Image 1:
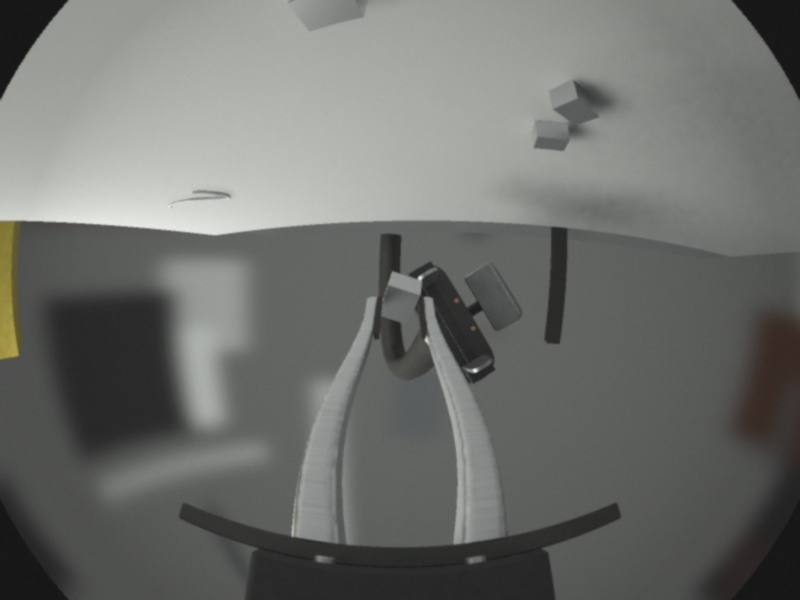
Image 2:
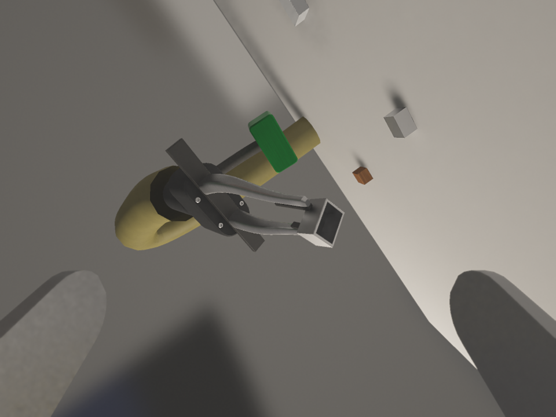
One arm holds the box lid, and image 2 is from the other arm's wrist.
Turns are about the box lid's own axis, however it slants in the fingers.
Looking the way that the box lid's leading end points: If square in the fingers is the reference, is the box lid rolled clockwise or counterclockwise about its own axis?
clockwise
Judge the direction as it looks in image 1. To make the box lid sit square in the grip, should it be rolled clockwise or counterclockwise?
counterclockwise
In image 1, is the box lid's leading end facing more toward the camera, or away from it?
away
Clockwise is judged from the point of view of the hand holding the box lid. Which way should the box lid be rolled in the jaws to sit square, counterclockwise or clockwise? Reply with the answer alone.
counterclockwise
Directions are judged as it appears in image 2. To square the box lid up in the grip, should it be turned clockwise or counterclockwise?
clockwise
